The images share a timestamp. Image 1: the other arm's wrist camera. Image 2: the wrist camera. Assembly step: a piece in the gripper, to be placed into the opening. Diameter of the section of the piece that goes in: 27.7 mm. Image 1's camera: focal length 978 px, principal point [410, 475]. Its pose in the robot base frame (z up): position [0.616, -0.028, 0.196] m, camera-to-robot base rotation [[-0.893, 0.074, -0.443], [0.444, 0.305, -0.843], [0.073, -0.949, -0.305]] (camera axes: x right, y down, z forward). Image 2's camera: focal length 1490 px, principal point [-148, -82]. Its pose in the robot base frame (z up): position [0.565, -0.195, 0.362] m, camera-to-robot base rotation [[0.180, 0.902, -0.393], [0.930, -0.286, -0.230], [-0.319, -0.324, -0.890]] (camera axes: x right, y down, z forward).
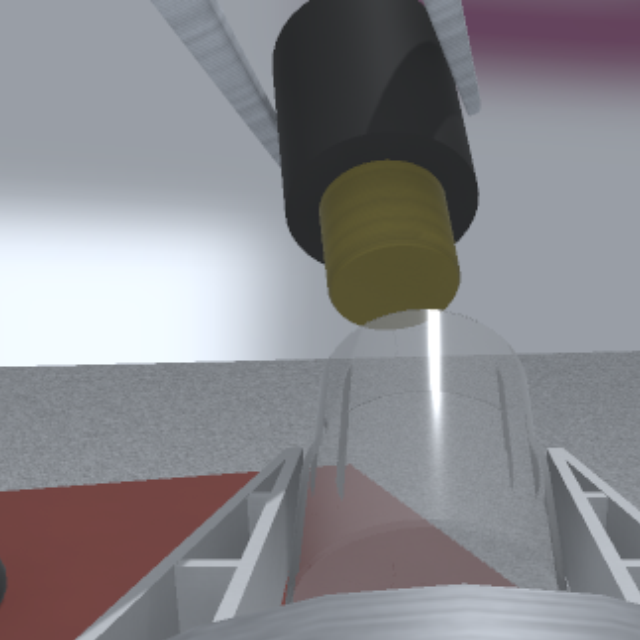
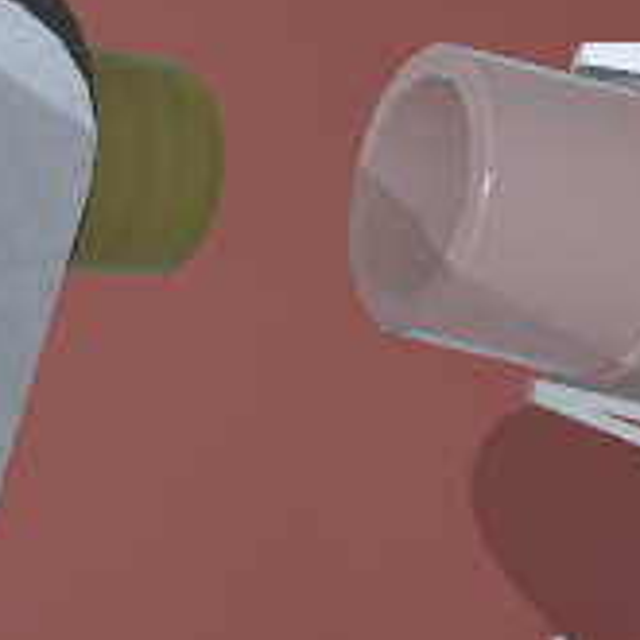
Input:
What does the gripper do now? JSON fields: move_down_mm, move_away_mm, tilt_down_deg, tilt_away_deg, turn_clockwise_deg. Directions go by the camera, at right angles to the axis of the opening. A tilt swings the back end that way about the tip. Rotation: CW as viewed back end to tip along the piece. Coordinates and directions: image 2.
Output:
{"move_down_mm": -5.3, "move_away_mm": 1.9, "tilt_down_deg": -6, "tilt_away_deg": 18, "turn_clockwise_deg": 0}
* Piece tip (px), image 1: [395, 290]
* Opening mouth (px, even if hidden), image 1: [423, 395]
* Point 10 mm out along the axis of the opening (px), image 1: [423, 363]
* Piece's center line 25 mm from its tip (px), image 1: [381, 201]
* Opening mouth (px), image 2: [412, 185]
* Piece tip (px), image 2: [161, 167]
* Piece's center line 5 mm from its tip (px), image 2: [127, 163]
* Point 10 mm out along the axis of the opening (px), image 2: [338, 166]
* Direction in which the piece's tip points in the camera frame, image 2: [0.92, 0.16, 0.36]
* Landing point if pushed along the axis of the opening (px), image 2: [410, 227]
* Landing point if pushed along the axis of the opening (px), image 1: [393, 389]

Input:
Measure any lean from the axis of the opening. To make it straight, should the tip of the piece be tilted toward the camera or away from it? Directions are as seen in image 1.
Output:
The tip should be tilted 18° toward the camera.
